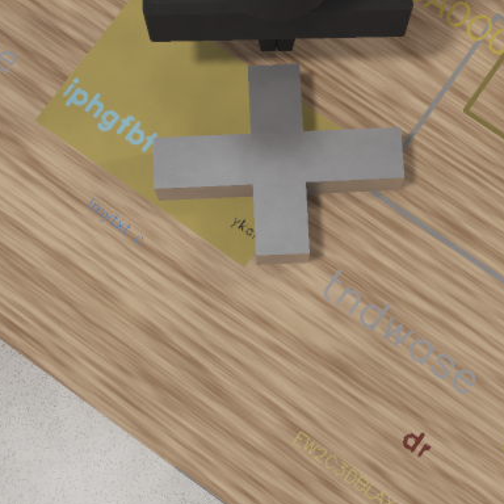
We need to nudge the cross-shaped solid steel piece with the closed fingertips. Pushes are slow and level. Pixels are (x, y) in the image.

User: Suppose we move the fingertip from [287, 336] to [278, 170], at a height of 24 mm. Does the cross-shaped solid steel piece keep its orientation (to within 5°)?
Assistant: Yes
